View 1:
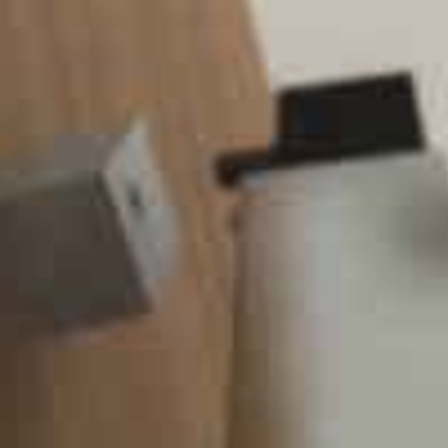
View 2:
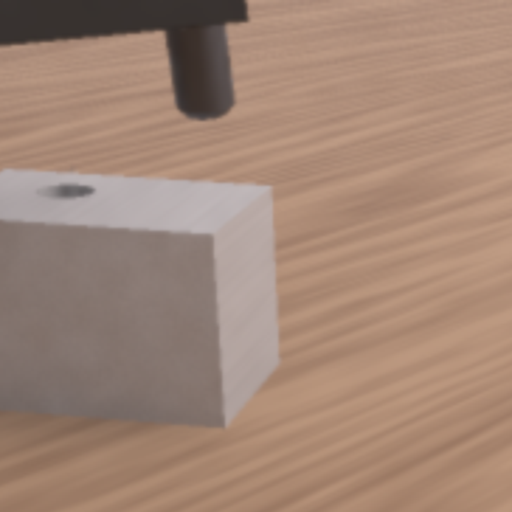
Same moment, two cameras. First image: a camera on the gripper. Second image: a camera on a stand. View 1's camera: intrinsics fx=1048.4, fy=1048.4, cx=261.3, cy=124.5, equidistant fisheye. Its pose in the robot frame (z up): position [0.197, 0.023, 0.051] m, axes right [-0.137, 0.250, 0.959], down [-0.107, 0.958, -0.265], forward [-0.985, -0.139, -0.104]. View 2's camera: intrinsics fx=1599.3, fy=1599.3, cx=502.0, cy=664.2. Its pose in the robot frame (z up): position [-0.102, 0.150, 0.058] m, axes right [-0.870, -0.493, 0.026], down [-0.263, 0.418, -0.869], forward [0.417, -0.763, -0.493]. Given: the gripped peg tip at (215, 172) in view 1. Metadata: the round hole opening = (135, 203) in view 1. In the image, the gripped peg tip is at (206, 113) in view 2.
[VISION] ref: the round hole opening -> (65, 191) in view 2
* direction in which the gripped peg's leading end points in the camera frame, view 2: [0.03, 0.80, 0.60]
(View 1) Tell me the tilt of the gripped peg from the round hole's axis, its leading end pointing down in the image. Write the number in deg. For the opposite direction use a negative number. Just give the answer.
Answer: -8
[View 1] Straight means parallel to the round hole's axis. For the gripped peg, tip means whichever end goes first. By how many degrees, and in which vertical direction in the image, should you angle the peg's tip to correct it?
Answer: 8° down
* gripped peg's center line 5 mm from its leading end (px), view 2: (200, 68)
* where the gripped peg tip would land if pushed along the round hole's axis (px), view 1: (158, 187)
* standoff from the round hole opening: 10.5 mm
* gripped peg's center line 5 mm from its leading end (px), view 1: (244, 168)
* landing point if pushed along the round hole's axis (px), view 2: (212, 208)
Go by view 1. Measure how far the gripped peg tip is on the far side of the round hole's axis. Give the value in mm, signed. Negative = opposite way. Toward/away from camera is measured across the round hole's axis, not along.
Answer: 19.5
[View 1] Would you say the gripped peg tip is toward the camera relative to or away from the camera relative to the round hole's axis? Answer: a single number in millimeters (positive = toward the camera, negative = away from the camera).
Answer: -19.5
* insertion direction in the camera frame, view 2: [-0.03, 0.87, 0.49]
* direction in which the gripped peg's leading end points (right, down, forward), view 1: [-0.99, 0.13, 0.11]
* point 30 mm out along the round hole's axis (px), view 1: (320, 153)
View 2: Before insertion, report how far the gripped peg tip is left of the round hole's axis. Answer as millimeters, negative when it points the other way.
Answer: -16.7
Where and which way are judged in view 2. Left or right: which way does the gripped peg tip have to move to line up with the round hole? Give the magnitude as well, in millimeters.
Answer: left, 16.7 mm
